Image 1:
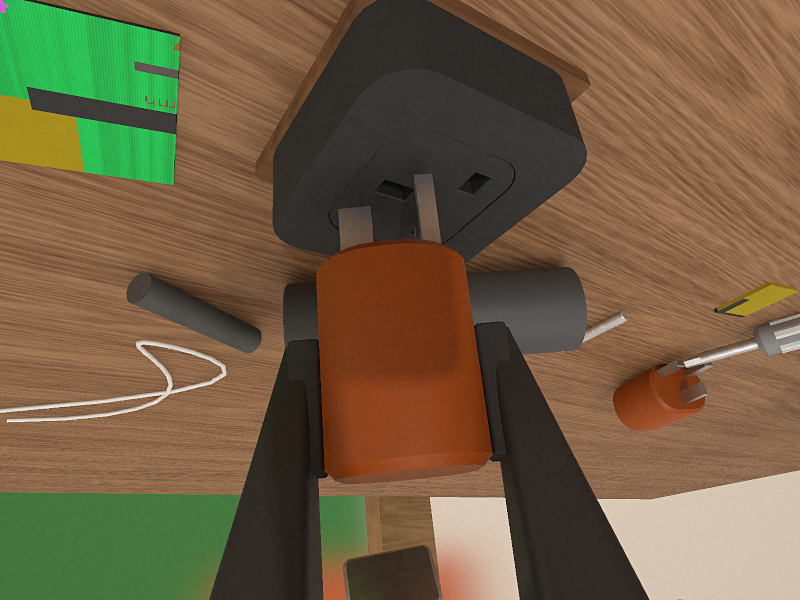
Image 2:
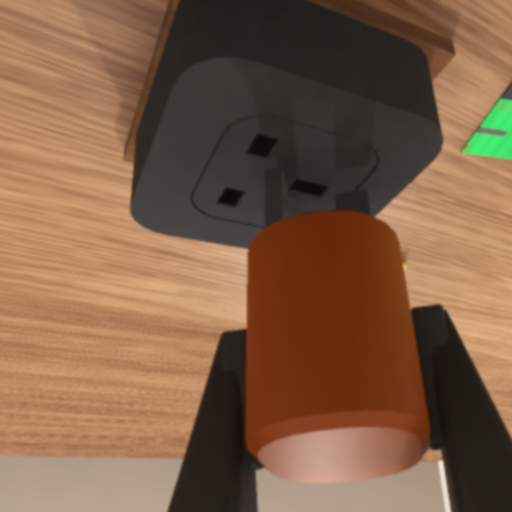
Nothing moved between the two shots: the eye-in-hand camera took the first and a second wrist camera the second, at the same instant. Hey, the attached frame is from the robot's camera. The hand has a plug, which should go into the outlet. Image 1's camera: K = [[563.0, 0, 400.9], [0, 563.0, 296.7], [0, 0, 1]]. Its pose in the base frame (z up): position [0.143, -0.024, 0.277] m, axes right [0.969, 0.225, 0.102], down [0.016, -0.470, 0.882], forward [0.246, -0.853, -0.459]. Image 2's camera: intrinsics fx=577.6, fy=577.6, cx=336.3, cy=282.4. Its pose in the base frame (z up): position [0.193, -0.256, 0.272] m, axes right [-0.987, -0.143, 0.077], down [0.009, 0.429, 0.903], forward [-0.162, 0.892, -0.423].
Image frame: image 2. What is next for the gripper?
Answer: Swing the plug's rear end 6.7 degrees to the far side, pivoting on its tip. Turn it 34.5 degrees clockwise, as seen from its rear end. Move the plug 10 mm left and 2 mm to the near side. Then push it straight in.
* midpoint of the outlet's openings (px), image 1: [419, 199]
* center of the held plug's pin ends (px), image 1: [384, 207]
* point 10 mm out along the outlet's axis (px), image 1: [424, 230]
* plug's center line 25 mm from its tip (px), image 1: [393, 299]
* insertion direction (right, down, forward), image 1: [-0.10, -0.88, 0.46]
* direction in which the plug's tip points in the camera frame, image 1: [-0.09, -0.93, 0.35]
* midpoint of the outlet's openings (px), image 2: [281, 182]
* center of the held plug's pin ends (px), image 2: [322, 199]
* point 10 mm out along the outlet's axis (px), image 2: [283, 216]
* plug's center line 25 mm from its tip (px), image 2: [328, 284]
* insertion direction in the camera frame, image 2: [-0.08, -0.90, 0.42]
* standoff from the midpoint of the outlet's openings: 4 mm
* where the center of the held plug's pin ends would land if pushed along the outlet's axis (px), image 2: [321, 186]
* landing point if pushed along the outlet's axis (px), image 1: [383, 194]
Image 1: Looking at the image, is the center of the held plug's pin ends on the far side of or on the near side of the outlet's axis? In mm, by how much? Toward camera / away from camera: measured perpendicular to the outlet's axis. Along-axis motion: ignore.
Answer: 4 mm to the near side
